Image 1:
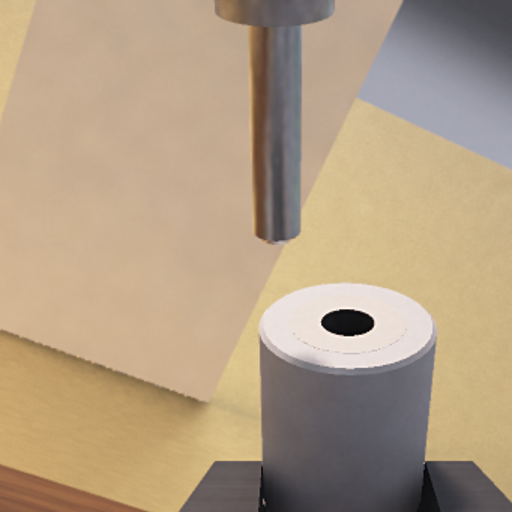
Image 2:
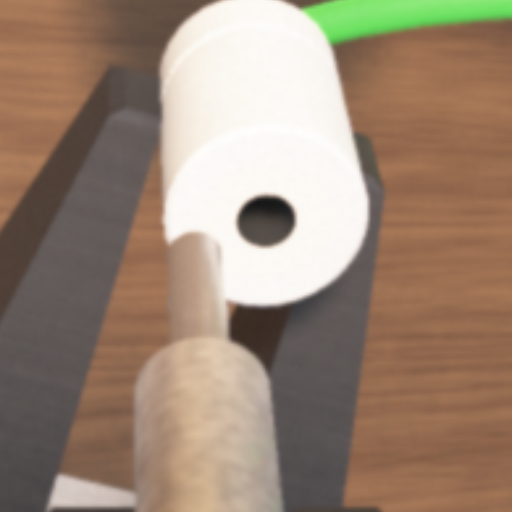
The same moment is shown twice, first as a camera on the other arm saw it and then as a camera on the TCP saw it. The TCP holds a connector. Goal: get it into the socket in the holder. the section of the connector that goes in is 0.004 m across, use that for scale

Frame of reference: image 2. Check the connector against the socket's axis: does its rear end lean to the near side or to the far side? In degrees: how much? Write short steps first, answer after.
Leading end at (194, 250)
20 mm back along its center line: (203, 412)
If it were straight, that would be at (204, 407)
The difference has a component of 4.8 px to the far side
At about 13.04 px/mm, that's 4.8 / 13.04 = 0.4 mm
Its rear end leans asin(0.4 / 20) = 1° that way, so its leading end points to the near side
Answer: Far side, 1 degree
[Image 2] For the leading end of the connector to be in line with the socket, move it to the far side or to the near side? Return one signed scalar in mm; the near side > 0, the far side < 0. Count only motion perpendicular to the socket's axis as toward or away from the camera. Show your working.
Image 2: leading end at (194, 250), socket at (266, 220)
Image 1: leading end at (277, 237), socket at (347, 322)
Let g be the gap along the axis, d the offset away from image 2's camera, and s the offset to the right in image 2
s ≈ -5.5 mm
In image 2 it looks 1.3 mm out along the axis: 0.48 g + 0.88 d + 0.04 s = 1.3
In image 1 it looks 6.9 mm out along the axis: 0.87 g - 0.44 d + 0.23 s = 6.9
Solving: g = 8.0 mm, d = -2.7 mm
Answer: -2.7
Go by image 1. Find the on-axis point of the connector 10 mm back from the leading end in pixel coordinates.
(275, 118)
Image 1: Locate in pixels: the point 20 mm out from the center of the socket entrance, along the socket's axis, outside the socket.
(356, 93)
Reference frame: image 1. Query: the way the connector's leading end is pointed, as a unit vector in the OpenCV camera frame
[0.00, 0.80, 0.60]
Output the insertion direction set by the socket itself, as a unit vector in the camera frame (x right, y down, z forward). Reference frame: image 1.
[0.00, 0.81, 0.59]
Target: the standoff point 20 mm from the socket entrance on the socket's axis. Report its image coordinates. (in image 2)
(285, 363)
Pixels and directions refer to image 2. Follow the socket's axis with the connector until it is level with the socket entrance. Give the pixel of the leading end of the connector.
(191, 198)
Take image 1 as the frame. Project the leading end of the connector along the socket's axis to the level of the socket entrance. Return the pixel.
(277, 321)
